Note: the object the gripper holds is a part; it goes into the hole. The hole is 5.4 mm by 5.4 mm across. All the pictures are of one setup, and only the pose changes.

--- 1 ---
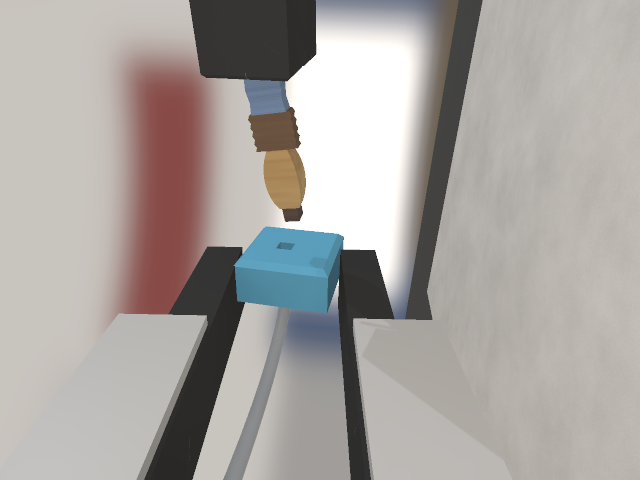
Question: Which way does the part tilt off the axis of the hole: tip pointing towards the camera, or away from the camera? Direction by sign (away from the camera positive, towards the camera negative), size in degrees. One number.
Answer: 5
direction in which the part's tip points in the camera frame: [0.16, 0.83, 0.53]

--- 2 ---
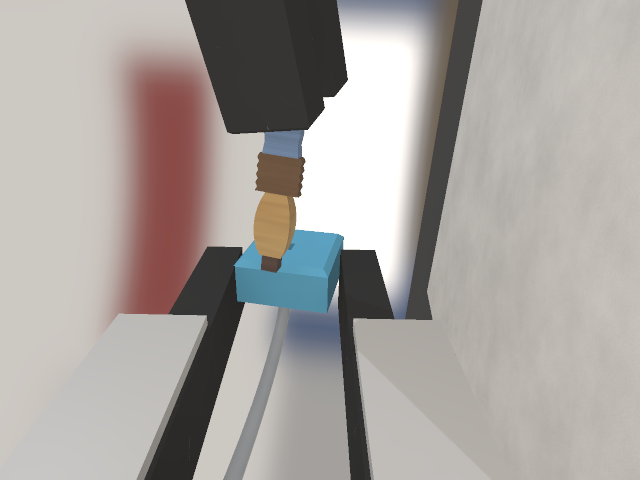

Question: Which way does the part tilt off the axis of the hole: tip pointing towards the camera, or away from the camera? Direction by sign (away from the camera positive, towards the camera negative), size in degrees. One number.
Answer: -7
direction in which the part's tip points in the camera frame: [-0.13, 0.93, 0.34]

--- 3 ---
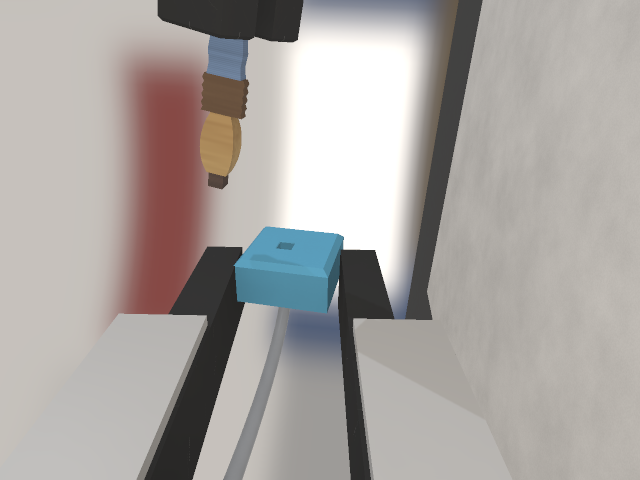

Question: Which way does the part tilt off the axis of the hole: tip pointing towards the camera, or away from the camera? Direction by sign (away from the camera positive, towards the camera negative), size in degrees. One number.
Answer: 5
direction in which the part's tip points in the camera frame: [-0.19, 0.85, 0.50]

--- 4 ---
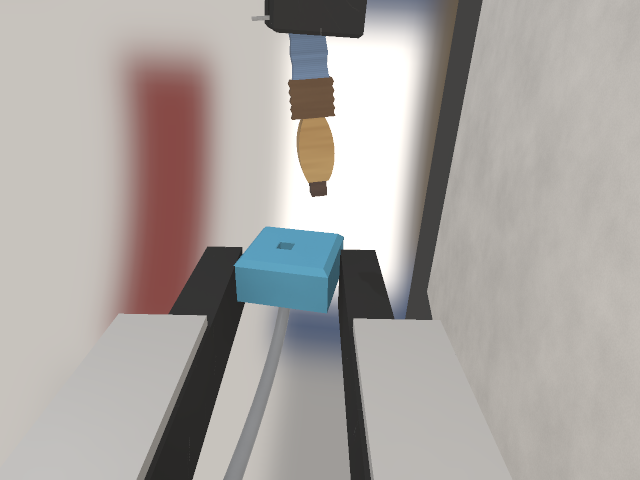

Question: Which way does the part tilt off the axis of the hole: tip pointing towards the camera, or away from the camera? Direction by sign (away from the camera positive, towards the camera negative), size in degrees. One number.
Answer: -2
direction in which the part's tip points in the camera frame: [0.07, 0.90, 0.43]

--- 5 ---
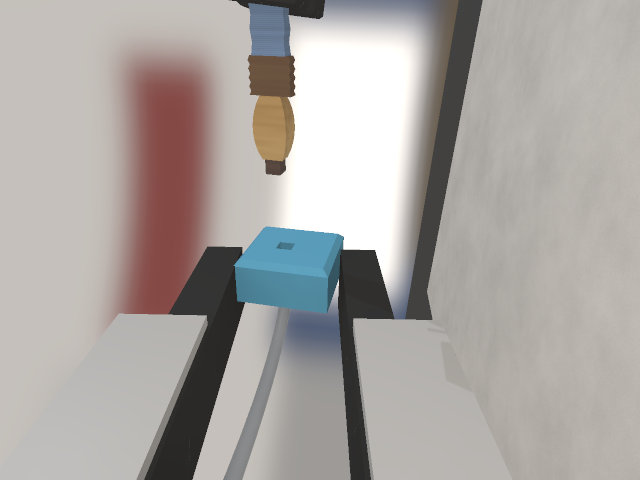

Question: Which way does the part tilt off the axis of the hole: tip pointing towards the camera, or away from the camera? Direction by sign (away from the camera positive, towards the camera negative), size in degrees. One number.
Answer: 1
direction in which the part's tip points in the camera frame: [-0.01, 0.88, 0.48]

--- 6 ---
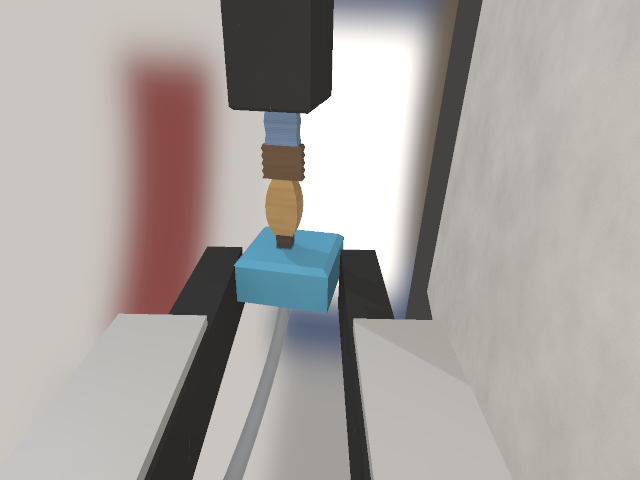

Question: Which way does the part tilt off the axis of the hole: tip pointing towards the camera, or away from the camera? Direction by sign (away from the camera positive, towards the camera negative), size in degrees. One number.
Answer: 0
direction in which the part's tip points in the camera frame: [-0.01, 0.89, 0.46]

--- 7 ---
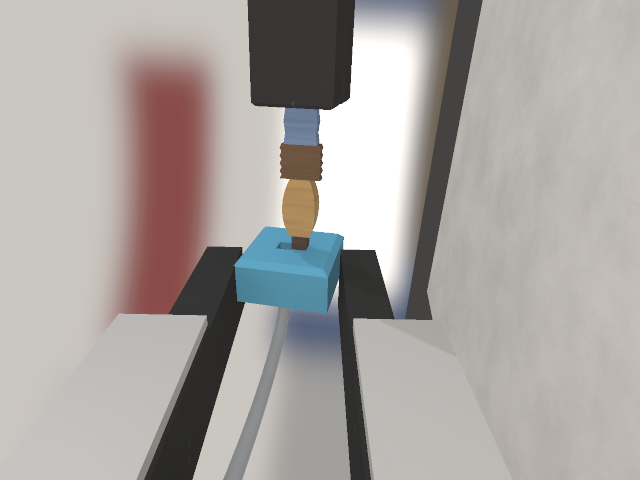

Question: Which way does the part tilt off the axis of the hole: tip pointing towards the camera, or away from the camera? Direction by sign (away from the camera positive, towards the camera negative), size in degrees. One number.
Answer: -3
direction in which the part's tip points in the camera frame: [-0.03, 0.91, 0.40]

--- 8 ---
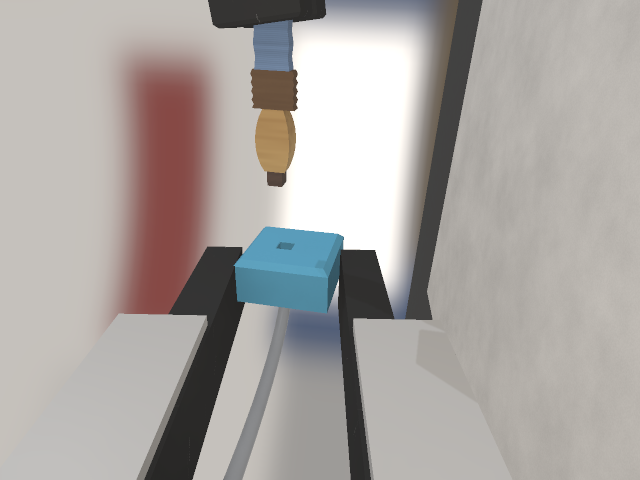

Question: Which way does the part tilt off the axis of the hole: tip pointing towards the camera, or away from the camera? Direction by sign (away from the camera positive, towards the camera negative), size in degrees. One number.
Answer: 3
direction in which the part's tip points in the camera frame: [-0.02, 0.87, 0.50]
